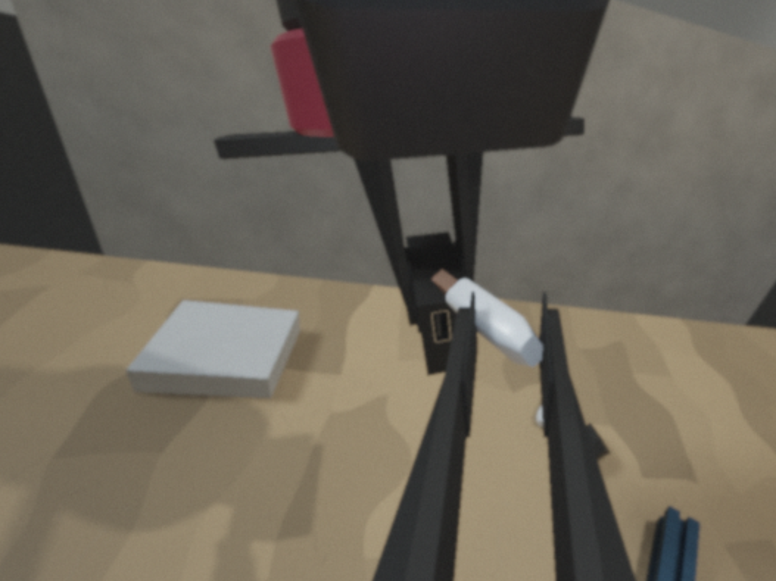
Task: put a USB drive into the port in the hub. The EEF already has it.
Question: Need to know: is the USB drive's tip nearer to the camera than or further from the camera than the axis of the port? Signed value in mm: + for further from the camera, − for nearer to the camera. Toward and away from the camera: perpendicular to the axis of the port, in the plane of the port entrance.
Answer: -17.4

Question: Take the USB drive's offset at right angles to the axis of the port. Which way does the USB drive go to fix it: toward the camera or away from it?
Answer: Away from the camera, 17.4 mm.

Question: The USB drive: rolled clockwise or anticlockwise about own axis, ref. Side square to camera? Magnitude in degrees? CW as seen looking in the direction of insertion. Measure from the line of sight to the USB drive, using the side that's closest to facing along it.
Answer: 10 degrees clockwise

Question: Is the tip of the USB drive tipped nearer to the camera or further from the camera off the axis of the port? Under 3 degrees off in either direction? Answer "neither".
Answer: Further

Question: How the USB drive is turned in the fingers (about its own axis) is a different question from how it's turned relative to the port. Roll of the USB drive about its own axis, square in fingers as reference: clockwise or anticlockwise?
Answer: Anticlockwise

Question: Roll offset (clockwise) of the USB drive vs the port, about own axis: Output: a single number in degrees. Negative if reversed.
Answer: -28

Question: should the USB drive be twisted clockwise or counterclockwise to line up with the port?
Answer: clockwise

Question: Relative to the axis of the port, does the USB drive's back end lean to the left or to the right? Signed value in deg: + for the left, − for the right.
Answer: -20

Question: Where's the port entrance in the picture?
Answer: (441, 326)

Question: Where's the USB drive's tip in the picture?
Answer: (446, 285)

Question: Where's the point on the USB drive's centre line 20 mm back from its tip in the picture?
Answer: (479, 310)

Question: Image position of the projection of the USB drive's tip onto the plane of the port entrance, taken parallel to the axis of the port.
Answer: (445, 282)
